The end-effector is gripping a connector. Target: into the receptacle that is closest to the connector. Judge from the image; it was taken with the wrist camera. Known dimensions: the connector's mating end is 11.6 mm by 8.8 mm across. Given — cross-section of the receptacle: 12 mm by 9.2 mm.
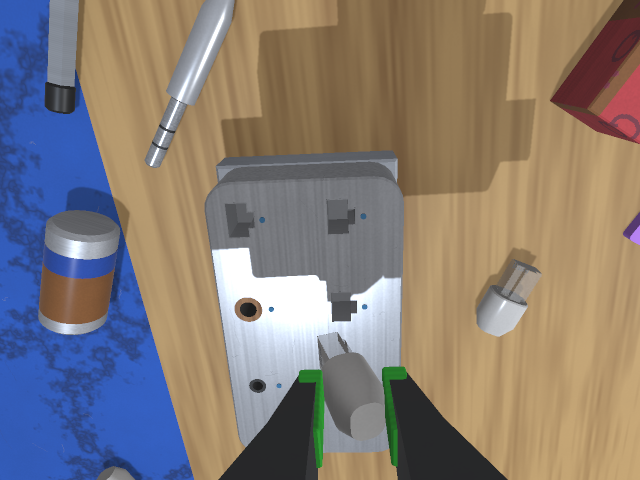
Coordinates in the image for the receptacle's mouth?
(341, 307)
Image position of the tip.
(328, 349)
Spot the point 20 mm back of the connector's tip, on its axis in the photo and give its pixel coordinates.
(349, 388)
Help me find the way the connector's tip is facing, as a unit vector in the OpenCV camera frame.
[-0.28, -0.32, 0.90]
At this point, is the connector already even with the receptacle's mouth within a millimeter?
No
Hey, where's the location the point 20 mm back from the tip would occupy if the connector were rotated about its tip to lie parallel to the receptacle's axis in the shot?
(327, 392)
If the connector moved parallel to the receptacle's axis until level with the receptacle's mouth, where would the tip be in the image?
(329, 310)
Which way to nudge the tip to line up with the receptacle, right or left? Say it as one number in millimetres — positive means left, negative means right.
-4.3
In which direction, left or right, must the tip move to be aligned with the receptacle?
Right
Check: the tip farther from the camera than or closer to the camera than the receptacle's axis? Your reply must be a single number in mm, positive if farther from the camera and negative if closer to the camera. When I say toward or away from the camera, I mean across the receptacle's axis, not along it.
1.2
